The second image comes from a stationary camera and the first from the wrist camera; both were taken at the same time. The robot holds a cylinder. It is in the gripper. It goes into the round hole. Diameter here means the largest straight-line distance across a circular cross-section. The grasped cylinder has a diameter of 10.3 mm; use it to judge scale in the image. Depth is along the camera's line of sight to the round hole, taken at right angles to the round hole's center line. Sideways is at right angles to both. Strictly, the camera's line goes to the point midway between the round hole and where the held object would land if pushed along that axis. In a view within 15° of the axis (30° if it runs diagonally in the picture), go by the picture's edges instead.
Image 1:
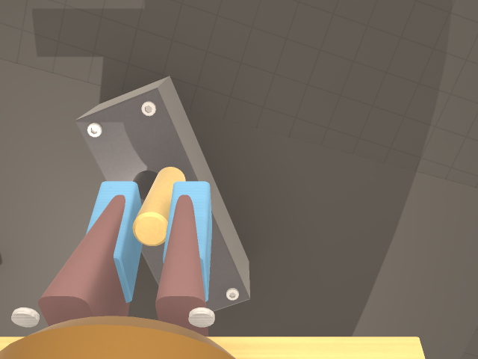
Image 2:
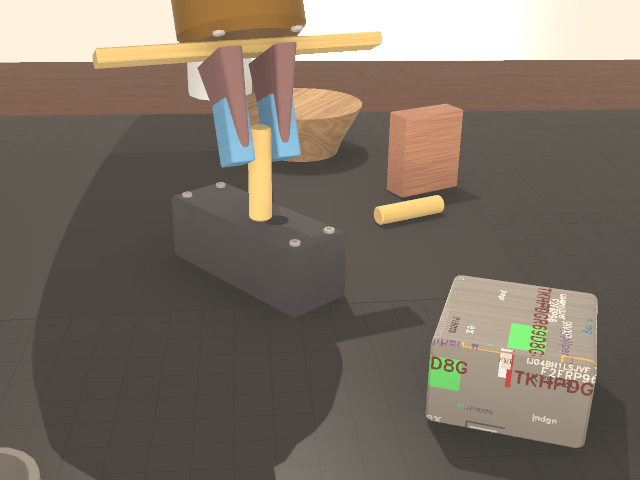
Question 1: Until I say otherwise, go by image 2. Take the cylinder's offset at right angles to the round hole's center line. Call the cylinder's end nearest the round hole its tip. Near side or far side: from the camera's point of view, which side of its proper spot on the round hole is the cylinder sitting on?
Near side
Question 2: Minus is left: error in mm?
-7 mm
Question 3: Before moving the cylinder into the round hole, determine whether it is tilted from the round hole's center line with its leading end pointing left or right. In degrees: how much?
0 degrees
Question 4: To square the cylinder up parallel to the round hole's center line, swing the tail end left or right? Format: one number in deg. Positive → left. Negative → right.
0
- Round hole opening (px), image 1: (148, 185)
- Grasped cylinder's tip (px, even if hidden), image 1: (171, 179)
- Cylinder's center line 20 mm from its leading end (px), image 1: (163, 200)
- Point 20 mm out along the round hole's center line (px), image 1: (137, 206)
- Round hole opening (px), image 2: (276, 220)
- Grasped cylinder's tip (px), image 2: (260, 217)
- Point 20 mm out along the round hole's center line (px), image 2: (276, 179)
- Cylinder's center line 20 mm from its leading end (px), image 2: (260, 176)
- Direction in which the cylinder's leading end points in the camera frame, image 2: [-0.01, 0.91, 0.40]
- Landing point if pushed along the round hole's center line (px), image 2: (260, 225)
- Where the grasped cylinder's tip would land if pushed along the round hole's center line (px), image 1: (172, 176)
